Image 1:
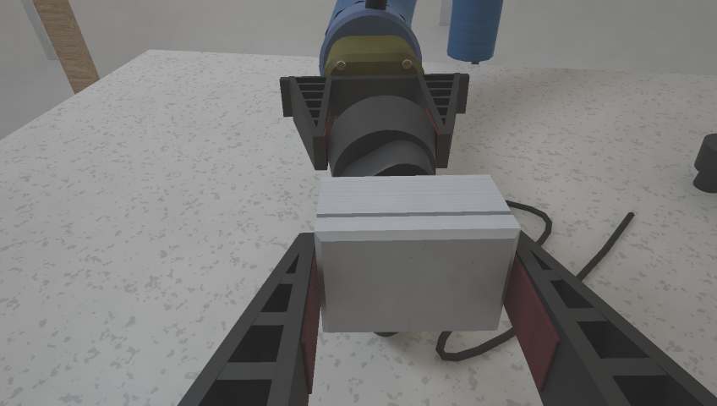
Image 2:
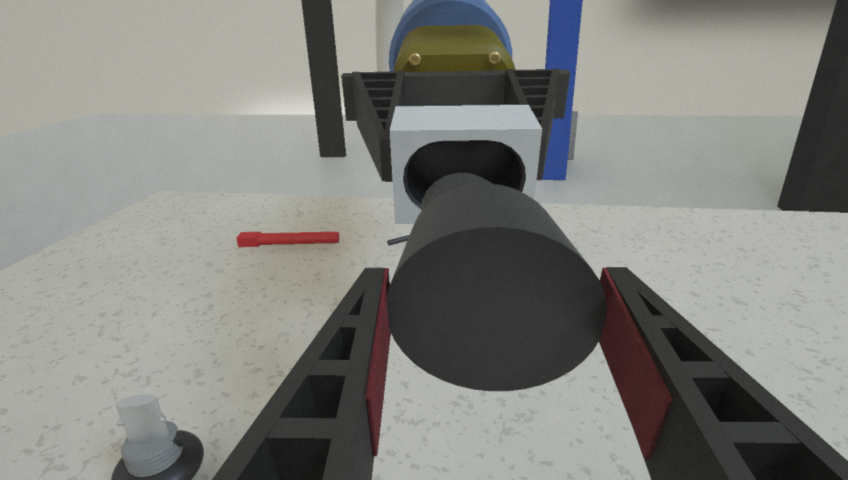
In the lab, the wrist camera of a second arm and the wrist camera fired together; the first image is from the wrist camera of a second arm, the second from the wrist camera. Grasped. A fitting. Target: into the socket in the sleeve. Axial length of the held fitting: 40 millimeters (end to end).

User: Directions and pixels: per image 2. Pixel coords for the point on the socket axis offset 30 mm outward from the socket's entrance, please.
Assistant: [470, 233]
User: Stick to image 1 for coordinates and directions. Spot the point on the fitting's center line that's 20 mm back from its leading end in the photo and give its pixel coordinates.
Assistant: [383, 170]
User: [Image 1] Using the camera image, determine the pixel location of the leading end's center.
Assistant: [386, 200]
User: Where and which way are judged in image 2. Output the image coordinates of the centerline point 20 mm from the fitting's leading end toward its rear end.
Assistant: [486, 259]
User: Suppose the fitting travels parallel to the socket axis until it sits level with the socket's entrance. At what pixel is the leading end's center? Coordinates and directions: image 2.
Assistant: [474, 188]
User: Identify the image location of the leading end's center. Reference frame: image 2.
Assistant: [479, 216]
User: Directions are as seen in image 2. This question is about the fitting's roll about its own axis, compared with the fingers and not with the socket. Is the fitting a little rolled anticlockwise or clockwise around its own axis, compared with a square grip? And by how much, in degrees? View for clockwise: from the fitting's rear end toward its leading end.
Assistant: 31° clockwise
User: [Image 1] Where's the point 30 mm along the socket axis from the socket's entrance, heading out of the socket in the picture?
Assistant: [394, 171]
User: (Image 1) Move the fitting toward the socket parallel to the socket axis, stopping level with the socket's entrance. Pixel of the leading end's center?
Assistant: [390, 233]
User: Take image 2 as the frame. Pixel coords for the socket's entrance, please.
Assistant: [464, 179]
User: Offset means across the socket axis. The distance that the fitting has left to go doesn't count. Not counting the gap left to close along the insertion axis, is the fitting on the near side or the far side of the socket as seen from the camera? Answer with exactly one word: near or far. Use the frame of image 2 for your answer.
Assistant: far
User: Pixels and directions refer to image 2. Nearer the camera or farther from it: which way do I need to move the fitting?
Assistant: Nearer the camera.
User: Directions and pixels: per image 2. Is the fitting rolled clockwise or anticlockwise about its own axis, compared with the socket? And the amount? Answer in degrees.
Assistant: 31° clockwise
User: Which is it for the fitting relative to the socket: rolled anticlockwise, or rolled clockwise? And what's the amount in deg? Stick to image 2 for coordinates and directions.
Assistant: 31° clockwise
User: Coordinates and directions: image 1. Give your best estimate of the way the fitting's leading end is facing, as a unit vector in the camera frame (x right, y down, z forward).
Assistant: [0.00, 0.52, -0.85]
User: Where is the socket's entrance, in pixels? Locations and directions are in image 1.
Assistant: [403, 224]
